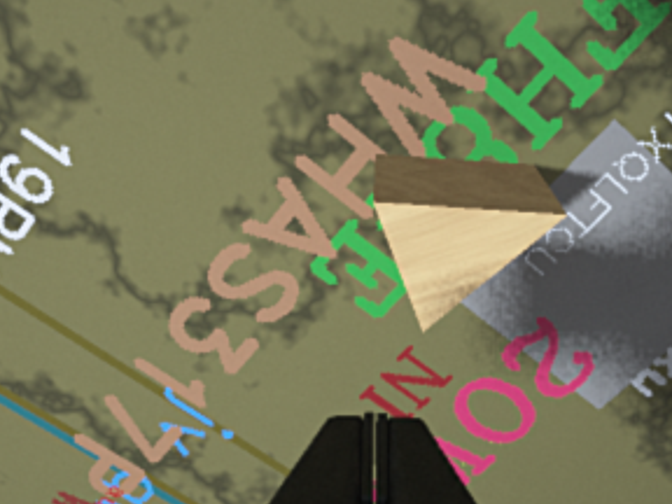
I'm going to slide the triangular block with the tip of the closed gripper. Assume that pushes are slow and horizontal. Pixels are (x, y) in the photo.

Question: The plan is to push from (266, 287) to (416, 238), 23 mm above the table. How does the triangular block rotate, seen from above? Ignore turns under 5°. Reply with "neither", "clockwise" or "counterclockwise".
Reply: neither
